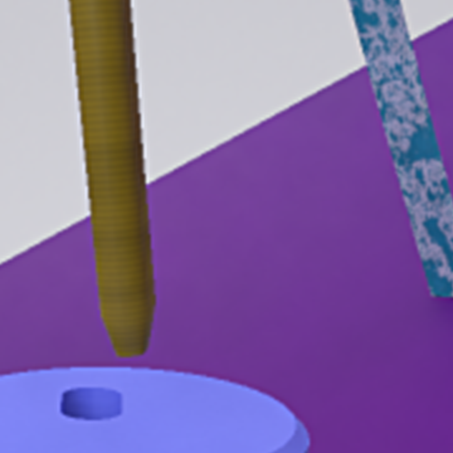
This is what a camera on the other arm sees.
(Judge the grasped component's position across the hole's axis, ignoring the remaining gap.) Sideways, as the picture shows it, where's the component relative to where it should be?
Too far right
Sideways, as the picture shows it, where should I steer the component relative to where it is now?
Further left
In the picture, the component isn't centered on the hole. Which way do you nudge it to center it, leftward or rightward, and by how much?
Leftward, 4 mm
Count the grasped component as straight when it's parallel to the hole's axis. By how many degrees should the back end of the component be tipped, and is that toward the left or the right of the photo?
5.7°, toward the right.
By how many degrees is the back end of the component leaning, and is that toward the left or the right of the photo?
5.7°, toward the left.
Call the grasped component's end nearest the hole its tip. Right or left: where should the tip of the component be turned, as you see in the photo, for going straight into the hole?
left
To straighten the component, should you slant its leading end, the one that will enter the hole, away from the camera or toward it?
away
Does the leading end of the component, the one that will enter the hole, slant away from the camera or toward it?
toward
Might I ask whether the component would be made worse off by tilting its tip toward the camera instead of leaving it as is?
Yes
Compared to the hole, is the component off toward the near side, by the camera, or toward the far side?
Toward the far side, 2 mm.
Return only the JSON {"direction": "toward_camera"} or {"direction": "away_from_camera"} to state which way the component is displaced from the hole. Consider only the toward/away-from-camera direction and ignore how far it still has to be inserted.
{"direction": "away_from_camera"}
